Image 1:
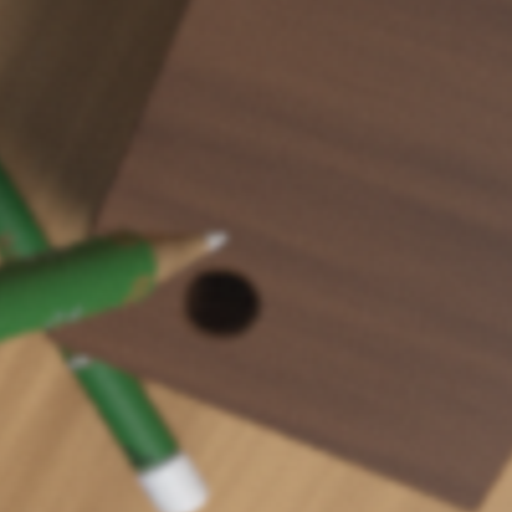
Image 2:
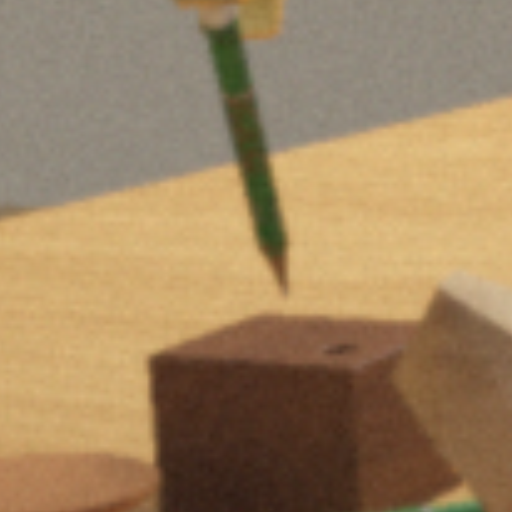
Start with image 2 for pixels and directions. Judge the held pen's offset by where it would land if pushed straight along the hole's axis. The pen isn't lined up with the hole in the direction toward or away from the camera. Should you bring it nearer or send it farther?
Nearer

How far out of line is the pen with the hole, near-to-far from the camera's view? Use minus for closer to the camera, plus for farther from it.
+3.7 mm

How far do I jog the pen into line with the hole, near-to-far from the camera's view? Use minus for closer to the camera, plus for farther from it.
-3.7 mm

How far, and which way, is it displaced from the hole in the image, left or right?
11.0 mm left

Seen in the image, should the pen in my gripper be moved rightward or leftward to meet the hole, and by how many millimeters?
Rightward, 11.0 mm

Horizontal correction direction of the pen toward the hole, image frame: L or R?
R

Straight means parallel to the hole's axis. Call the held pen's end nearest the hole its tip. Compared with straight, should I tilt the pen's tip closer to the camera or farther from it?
Closer to the camera.

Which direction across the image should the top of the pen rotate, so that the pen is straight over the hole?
Right
